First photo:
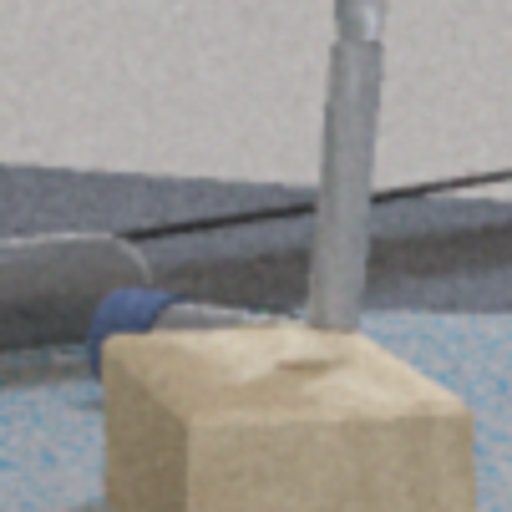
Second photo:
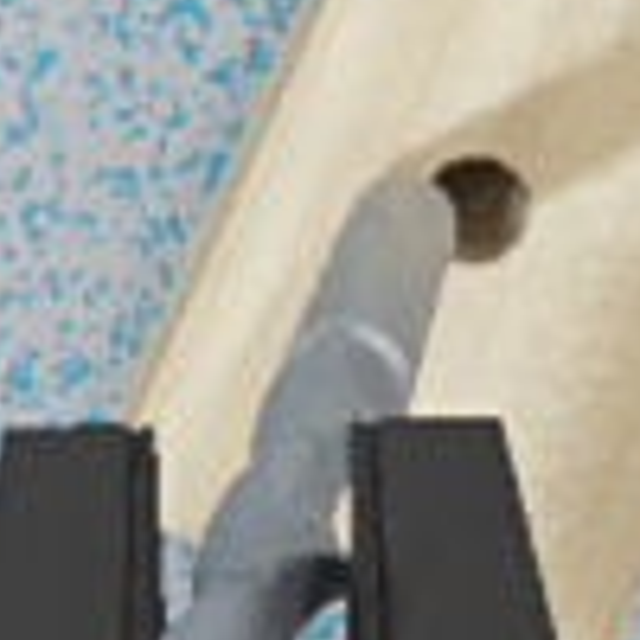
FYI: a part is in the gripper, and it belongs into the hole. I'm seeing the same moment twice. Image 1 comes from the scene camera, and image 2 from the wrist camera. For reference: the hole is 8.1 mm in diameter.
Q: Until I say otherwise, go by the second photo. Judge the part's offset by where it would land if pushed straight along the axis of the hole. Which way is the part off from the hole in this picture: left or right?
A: left
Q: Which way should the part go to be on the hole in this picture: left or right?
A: right
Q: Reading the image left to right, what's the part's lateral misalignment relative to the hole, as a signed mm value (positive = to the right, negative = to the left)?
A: -5.6 mm
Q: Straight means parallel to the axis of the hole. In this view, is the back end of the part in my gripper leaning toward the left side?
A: Yes
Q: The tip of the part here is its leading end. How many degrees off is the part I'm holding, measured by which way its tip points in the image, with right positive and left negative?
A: 8°
